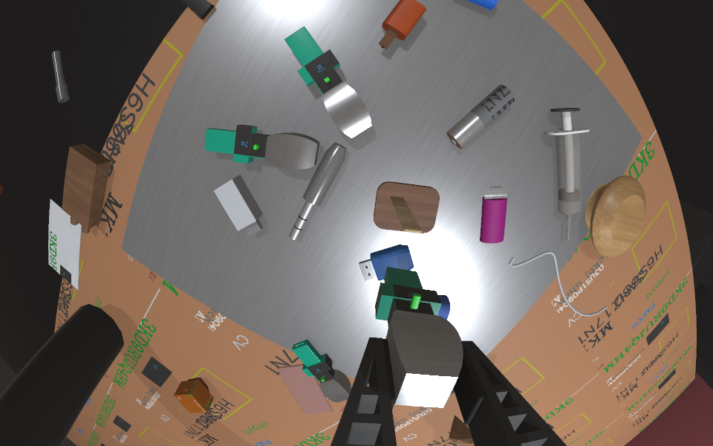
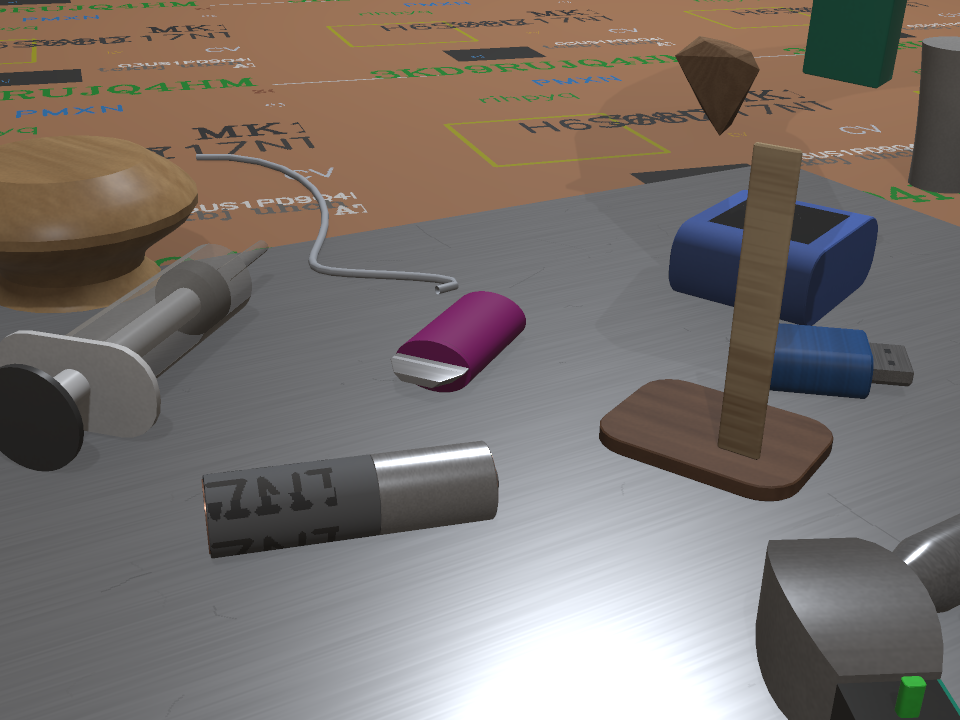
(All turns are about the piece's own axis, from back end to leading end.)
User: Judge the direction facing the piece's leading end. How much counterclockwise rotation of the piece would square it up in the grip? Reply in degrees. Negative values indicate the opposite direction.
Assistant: -4
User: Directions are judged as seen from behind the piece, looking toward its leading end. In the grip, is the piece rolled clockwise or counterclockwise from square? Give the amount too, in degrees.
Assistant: 4° clockwise
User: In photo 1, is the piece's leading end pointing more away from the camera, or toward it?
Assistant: Away
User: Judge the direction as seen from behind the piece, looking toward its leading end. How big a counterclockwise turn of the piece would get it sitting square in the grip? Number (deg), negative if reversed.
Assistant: 4
